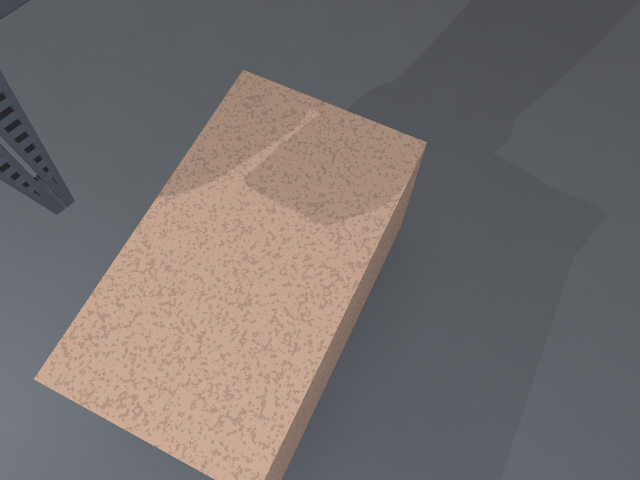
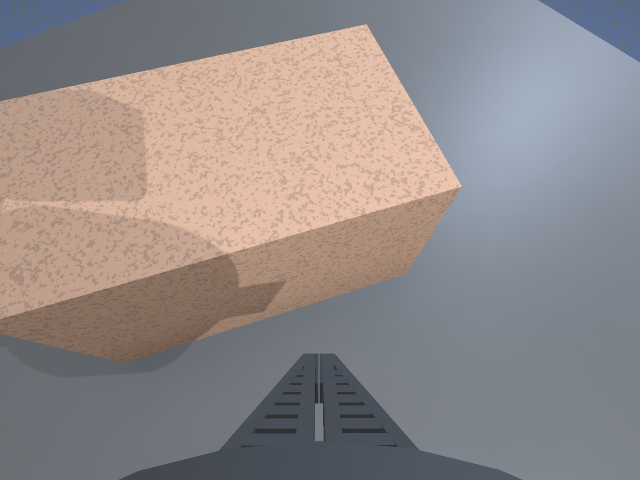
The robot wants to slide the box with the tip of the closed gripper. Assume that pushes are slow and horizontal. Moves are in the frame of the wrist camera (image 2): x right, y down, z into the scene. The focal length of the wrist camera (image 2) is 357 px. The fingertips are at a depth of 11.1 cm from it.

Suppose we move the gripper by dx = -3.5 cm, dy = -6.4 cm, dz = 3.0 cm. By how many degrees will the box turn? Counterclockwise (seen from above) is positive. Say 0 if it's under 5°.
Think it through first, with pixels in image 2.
The push goes from (318, 362) to (230, 174).
In image 2, it goes mostly up.
The center of mass is at (237, 204). Projected to the push's height, it's at (219, 158).
The push's line passes through the center of mass.
Pushing up, through the center of mass, slides it with almost no turn.
Answer: 0

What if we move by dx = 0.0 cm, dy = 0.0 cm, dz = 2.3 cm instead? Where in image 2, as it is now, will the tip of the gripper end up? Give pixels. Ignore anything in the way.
(319, 341)

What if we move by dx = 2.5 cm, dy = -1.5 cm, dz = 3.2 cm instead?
(381, 297)

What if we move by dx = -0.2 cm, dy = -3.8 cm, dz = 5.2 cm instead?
(315, 240)

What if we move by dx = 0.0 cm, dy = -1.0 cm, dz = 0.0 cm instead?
(318, 330)
